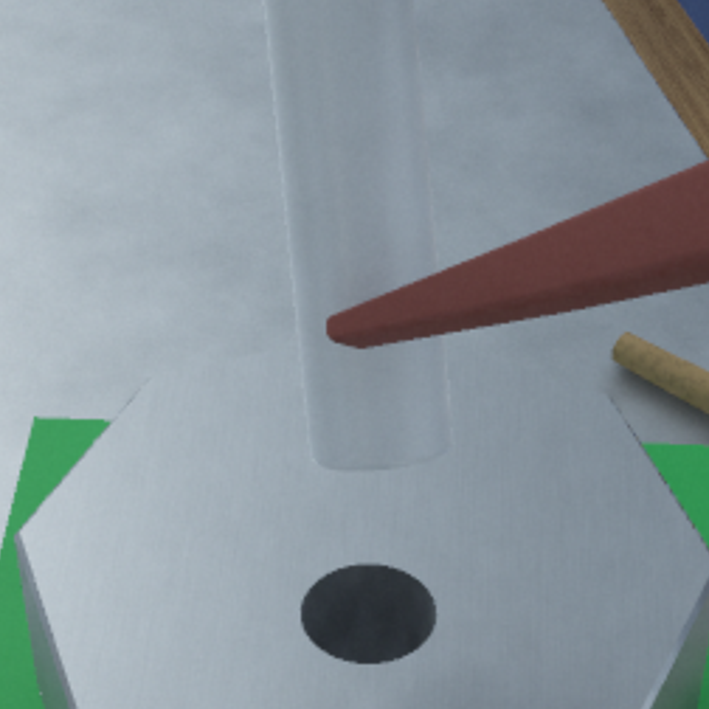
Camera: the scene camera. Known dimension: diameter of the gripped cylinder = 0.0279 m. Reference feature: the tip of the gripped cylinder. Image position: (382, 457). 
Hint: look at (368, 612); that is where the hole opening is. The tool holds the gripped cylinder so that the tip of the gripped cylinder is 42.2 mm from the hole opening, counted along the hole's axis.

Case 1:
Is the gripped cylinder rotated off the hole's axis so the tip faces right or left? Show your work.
Tip at (382, 457)
50 mm back along its center line: (357, 198)
If it were straight, that would be at (385, 251)
The difference has a component of 28.5 px left
At about 5.46 px/mm, that's 28.5 / 5.46 = 5.2 mm
Its back end leans asin(5.2 / 50) = 6° that way, so its tip points right
So: right
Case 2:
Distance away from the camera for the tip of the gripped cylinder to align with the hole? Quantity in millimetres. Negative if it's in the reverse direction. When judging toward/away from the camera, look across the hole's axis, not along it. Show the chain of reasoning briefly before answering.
Tip at (382, 457), hole at (368, 612)
Gap along the axis ≈ 42.2 mm
Pushed straight in, it lands at (380, 606)
Its miss has a component of 7.0 px away from the camera
Scale that way ≈ 3.53 px/mm
Offset = 7.0 / 3.53 = 2.0 mm
So: -2.0
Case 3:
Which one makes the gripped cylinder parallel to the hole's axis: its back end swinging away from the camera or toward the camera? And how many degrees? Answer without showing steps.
toward, 32 degrees
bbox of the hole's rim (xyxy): [300, 564, 436, 664]
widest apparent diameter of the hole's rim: 136 px
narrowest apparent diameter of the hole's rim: 100 px
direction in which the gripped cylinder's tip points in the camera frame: [0.10, 0.97, 0.21]
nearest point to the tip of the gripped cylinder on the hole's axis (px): (369, 464)
